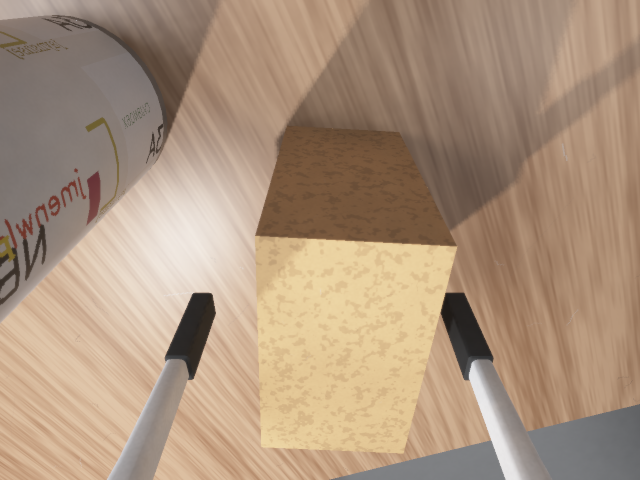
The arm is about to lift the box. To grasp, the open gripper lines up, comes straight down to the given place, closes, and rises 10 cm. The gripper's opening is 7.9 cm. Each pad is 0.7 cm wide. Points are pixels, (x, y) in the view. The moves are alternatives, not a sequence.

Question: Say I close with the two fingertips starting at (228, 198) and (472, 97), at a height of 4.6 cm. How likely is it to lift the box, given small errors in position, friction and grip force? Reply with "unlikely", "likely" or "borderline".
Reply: unlikely

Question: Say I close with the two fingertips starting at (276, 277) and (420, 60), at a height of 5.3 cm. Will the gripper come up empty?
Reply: Yes

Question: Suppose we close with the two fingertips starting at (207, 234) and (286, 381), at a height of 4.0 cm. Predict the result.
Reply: A finger catches its edge, and pushes it aside.
